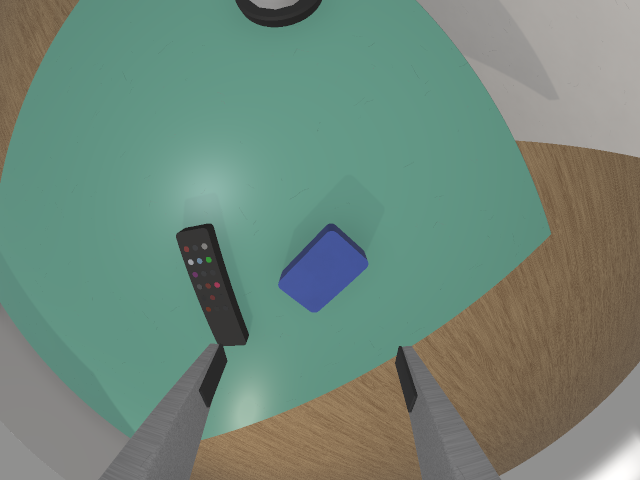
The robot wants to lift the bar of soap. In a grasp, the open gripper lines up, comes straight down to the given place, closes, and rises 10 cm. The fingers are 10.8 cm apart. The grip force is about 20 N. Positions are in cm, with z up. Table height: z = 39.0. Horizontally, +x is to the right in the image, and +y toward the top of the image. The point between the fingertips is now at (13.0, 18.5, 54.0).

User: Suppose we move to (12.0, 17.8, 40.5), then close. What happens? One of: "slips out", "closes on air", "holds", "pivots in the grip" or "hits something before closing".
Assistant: hits something before closing

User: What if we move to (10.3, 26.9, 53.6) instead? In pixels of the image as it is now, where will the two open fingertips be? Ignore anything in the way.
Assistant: (161, 225) and (364, 222)

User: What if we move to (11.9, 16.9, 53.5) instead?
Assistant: (217, 362) and (375, 367)

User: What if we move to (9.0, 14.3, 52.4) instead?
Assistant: (196, 370) and (331, 380)

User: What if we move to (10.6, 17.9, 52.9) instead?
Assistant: (201, 345) and (357, 352)

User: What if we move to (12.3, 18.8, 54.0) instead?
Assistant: (215, 348) and (386, 352)

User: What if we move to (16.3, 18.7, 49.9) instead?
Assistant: (283, 317) and (426, 313)

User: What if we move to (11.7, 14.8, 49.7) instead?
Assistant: (235, 348) and (363, 351)

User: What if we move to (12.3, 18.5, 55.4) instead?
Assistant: (208, 366) and (389, 371)
